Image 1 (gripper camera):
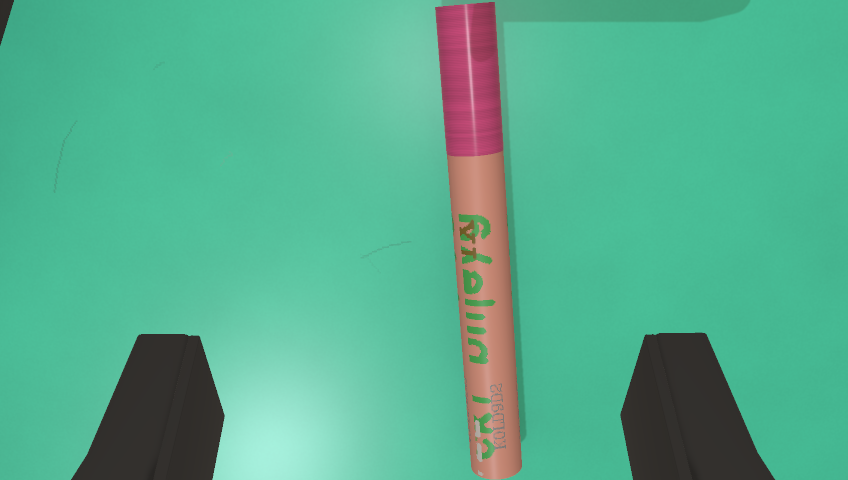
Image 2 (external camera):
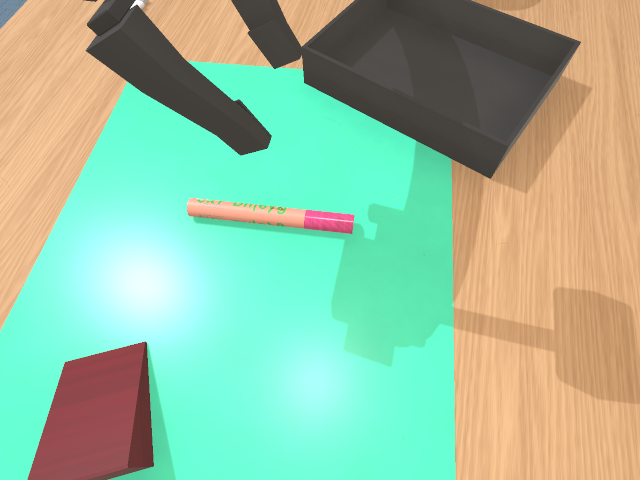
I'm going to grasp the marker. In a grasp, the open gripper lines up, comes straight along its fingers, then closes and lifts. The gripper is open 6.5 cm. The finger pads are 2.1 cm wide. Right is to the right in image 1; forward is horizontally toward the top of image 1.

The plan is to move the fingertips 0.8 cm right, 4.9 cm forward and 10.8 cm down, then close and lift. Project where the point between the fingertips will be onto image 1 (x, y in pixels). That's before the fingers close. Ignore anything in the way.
(450, 34)

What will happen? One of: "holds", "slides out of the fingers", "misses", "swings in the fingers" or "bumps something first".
holds
